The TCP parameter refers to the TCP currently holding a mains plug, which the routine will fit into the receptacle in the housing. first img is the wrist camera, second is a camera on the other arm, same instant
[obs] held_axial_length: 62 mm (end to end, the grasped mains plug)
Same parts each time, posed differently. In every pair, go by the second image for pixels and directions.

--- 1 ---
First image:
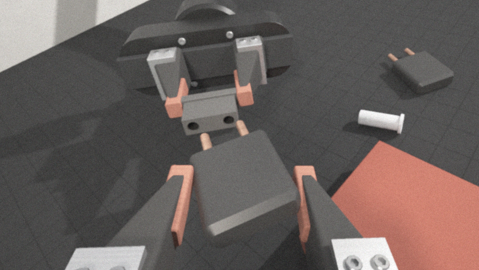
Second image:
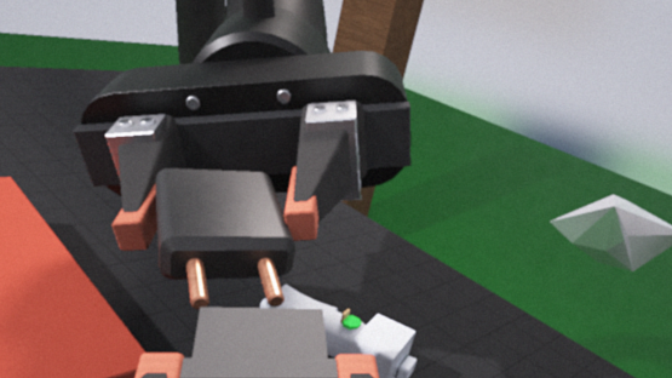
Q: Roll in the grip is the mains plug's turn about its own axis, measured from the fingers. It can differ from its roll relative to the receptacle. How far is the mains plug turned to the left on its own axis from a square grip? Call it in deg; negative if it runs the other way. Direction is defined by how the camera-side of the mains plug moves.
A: -15
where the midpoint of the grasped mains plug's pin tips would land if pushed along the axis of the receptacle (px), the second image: (237, 322)
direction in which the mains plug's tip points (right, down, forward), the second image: [0.27, 0.57, -0.77]

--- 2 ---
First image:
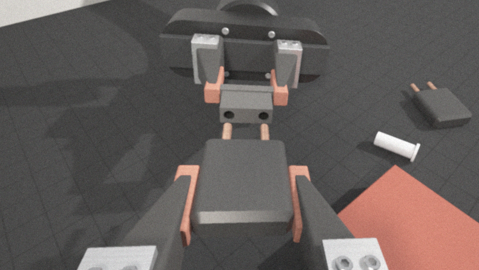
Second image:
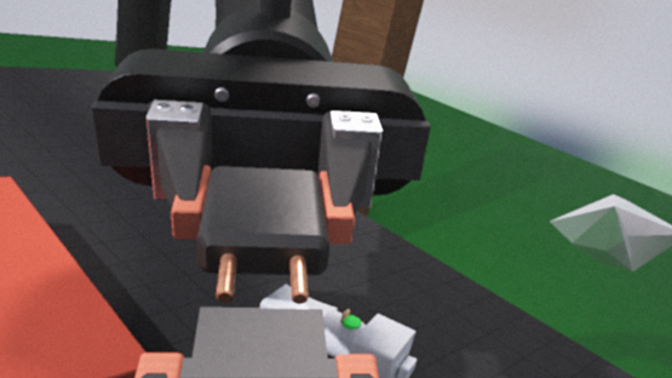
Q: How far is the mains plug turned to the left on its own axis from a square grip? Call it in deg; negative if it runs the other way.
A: 0
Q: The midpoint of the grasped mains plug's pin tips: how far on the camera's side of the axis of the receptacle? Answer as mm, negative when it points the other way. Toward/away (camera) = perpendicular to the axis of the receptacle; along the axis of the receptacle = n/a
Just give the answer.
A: 0
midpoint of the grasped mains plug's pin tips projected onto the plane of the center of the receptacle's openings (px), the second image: (261, 323)
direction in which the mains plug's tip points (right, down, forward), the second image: [0.09, 0.58, -0.81]

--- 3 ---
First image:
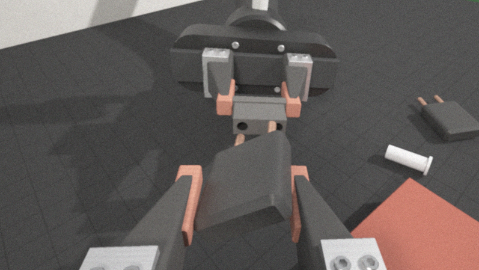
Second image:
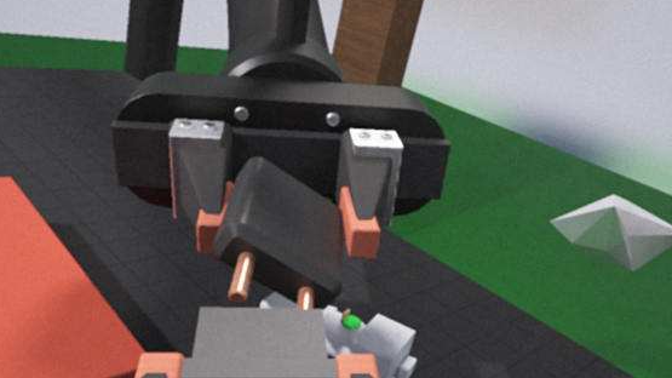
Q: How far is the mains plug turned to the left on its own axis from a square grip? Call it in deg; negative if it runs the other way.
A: -31
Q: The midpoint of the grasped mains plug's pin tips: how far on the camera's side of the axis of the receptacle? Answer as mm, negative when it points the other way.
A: 0
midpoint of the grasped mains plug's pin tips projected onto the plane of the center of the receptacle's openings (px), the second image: (270, 324)
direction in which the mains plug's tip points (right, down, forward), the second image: [-0.01, 0.58, -0.82]

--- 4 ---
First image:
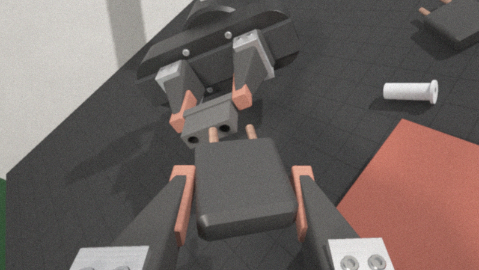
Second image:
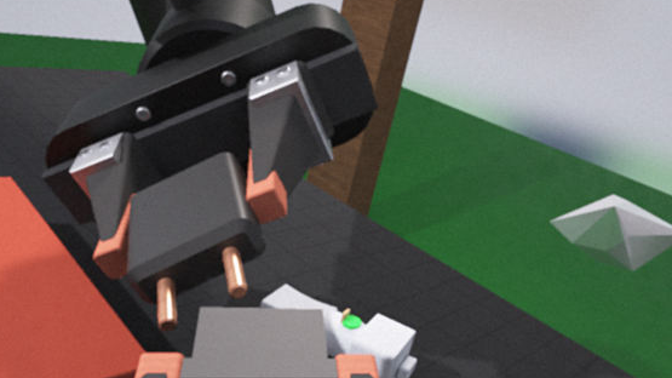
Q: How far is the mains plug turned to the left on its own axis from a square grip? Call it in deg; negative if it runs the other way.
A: 0
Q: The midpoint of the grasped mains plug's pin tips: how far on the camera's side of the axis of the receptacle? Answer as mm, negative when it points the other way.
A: 0
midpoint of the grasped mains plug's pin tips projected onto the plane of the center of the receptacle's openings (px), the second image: (201, 319)
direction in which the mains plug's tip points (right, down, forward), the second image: [0.26, 0.58, -0.77]

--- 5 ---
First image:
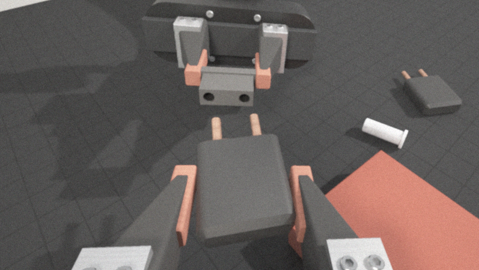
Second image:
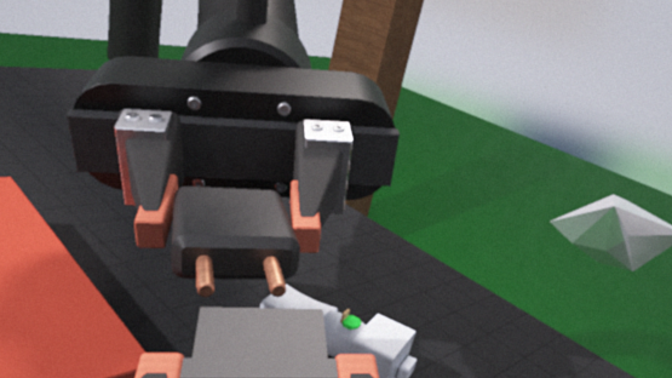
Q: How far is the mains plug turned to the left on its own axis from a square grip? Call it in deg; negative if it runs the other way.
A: -3
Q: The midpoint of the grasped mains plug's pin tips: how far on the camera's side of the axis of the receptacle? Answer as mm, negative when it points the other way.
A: -2
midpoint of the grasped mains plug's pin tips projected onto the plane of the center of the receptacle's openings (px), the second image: (240, 329)
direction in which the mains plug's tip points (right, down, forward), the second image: [0.23, 0.45, -0.86]

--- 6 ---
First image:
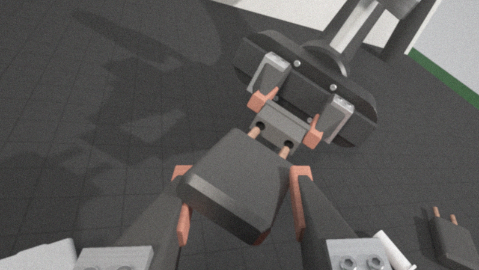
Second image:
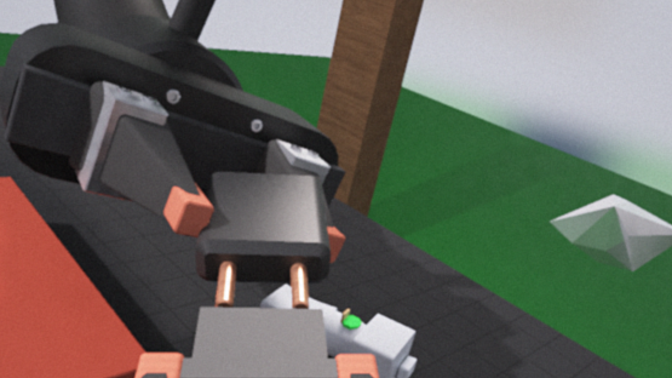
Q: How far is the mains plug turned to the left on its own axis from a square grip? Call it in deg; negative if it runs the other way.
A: 26
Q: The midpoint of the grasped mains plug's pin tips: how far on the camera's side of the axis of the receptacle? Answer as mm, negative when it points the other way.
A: 0
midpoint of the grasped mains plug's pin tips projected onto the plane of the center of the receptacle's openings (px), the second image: (262, 323)
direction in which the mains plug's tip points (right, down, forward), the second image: [0.09, 0.58, -0.81]
